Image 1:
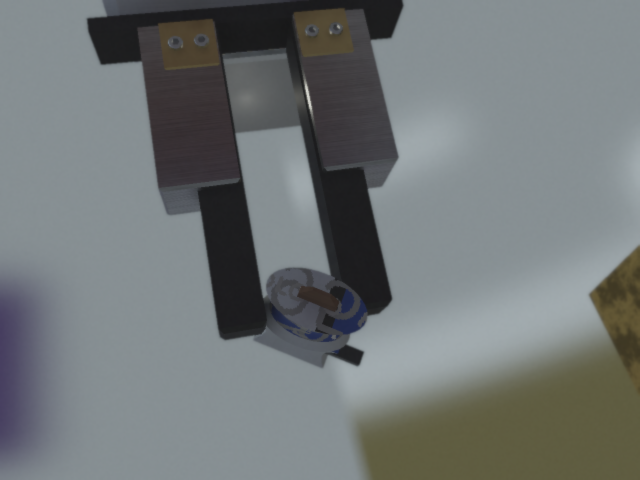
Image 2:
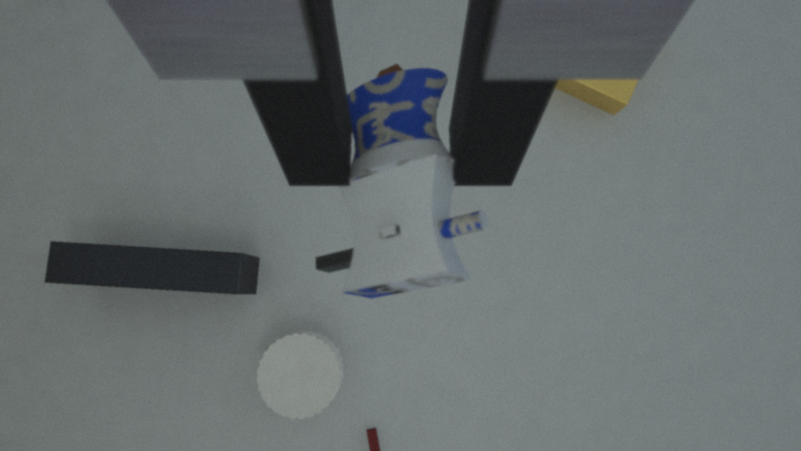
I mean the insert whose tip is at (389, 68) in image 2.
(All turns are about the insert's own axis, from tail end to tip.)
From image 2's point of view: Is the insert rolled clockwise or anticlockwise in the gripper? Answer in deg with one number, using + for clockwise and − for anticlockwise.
-31.6
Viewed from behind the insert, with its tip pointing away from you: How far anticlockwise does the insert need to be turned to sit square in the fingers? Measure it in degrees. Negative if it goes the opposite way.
-31.6
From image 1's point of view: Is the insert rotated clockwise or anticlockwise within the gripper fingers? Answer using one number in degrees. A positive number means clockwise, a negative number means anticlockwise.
31.6
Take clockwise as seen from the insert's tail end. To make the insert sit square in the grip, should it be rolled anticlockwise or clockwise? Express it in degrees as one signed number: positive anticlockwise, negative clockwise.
-31.6
